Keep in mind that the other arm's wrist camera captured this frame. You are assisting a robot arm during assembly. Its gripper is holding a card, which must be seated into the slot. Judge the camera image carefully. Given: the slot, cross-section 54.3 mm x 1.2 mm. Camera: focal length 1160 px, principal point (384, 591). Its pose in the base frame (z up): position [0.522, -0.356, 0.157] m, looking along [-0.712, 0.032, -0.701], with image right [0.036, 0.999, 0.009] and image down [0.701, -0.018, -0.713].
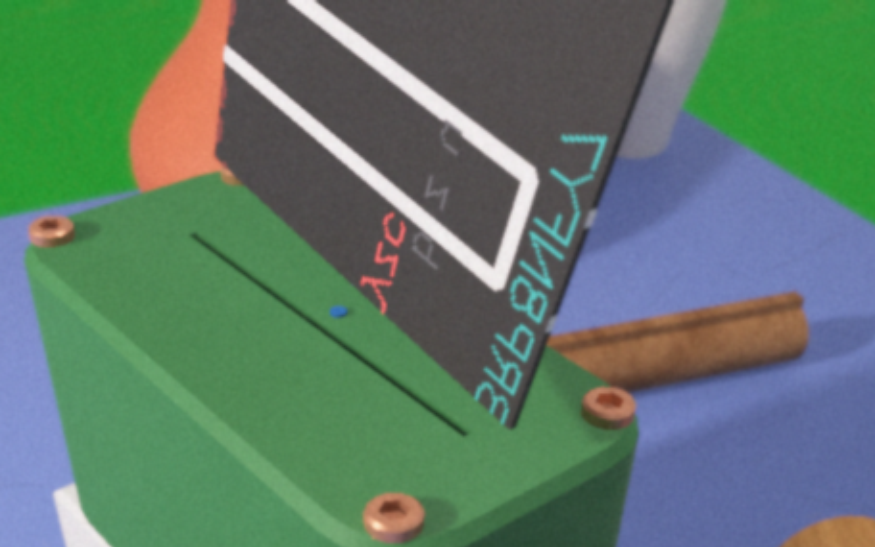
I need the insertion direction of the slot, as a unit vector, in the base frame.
[0.00, 0.00, -1.00]
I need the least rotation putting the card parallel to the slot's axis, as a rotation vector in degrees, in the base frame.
[11, -3, 0]
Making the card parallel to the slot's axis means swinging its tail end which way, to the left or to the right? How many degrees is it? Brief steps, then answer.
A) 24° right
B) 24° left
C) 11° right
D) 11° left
Leading end at (350, 281)
20 mm back along its center line: (388, 102)
If it were straight, that would be at (347, 94)
The difference has a component of 40.6 px to the right
At about 10.38 px/mm, that's 40.6 / 10.38 = 3.9 mm
Its tail end leans asin(3.9 / 20) = 11° that way, so its leading end points to the left
Answer: D
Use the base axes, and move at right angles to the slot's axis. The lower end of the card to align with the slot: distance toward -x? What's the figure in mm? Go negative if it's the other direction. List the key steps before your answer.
Move to the right ≈ -4.1 mm, along [-0.01, 1.00, 0.00]
Move further from the camera ≈ 5.3 mm, along [-1.00, -0.01, 0.00]
x: -4.1 × -0.01 + 5.3 × -1.0 = -5.3 mm
Answer: 5.3
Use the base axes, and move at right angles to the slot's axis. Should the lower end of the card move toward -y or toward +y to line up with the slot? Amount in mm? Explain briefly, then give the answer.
Move to the right ≈ -4.1 mm, along [-0.01, 1.00, 0.00]
Move further from the camera ≈ 5.3 mm, along [-1.00, -0.01, 0.00]
y: -4.1 × 1.0 + 5.3 × -0.01 = -4.2 mm
Answer: -y, 4.2 mm
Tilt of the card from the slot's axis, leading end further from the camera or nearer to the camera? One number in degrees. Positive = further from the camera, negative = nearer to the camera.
3
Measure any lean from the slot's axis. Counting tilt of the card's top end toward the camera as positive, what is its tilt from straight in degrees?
3°
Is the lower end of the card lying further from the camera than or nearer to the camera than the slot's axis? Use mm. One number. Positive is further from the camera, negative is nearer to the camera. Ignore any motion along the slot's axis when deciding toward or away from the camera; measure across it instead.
-5.3
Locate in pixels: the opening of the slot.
(315, 322)
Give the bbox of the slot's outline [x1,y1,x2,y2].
[193, 235, 465, 431]
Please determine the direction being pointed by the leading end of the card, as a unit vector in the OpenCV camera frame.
[-0.21, 0.67, 0.71]
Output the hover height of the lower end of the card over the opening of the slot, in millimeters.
8.4 mm
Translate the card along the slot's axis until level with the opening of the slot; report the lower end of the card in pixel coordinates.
(351, 347)
